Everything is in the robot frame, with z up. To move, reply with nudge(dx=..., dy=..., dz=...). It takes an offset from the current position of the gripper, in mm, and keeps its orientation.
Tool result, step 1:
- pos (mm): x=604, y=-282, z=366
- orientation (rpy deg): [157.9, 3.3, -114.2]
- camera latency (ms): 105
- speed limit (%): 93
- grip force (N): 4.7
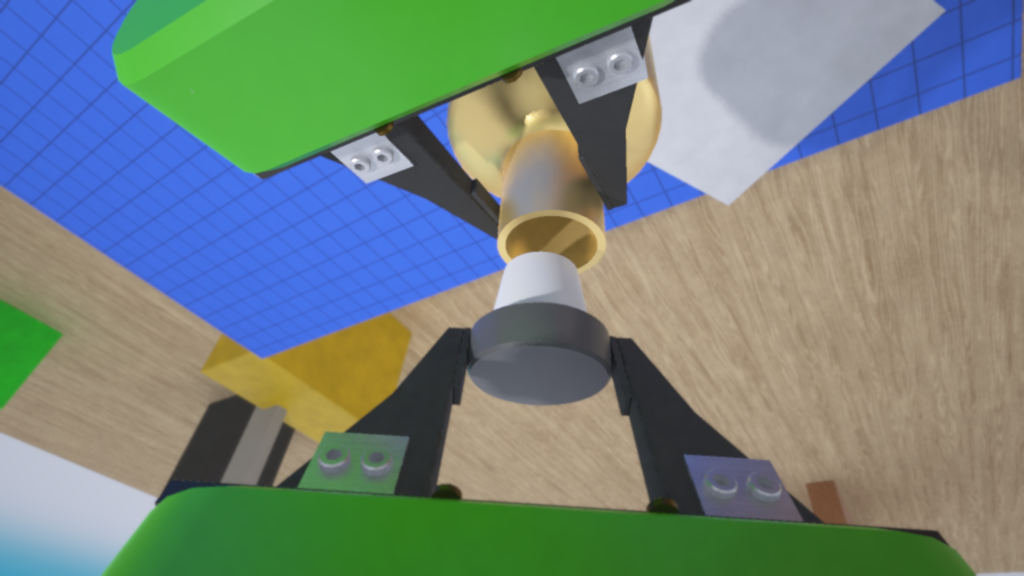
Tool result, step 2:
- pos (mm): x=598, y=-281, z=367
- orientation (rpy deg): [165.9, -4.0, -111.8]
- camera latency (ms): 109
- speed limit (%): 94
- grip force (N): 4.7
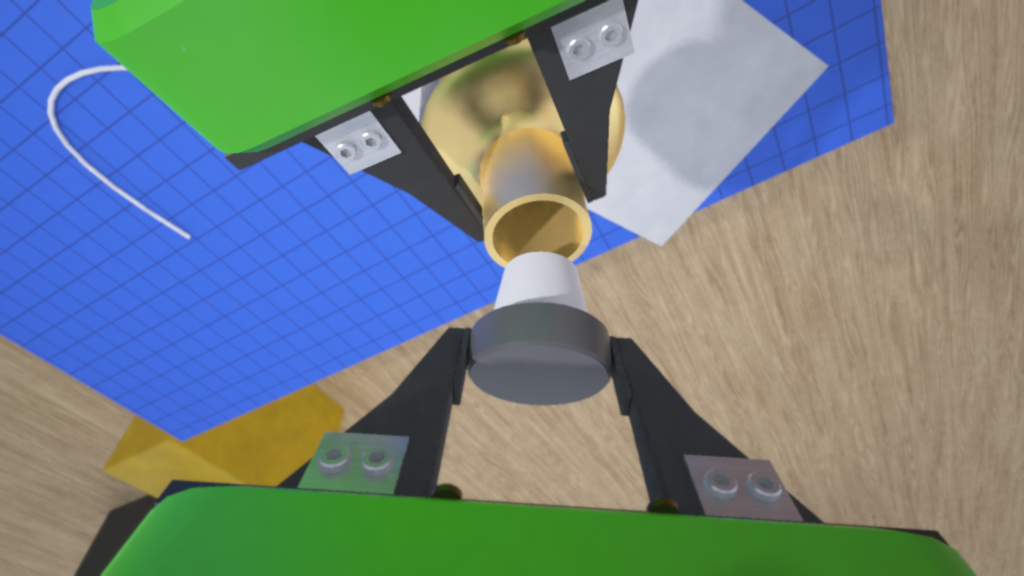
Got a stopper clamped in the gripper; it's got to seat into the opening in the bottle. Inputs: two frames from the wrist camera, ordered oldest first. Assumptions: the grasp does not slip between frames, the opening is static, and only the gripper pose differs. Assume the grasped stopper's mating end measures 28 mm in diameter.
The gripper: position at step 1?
x=604, y=-282, z=366

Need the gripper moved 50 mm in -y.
nudge(dx=0, dy=-50, dz=0)
